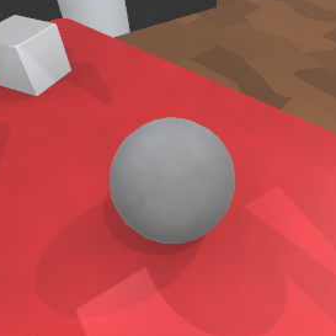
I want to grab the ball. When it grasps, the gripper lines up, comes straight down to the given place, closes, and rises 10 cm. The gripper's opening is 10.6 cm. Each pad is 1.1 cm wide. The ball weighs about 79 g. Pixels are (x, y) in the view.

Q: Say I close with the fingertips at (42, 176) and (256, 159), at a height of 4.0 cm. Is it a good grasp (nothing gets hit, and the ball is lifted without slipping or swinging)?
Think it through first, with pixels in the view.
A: Way in: clear.
The fingers overlap it by 2.4 cm from their tips.
Width at the pads: 6.0 cm
Once gripped, the pads press on it about 10° from head-on.
Weight: about 79 g
Center of mass: (173, 180), 0.2 cm horizontally from the middle of where it's gripped
The pads can hold that.
Answer: Yes.
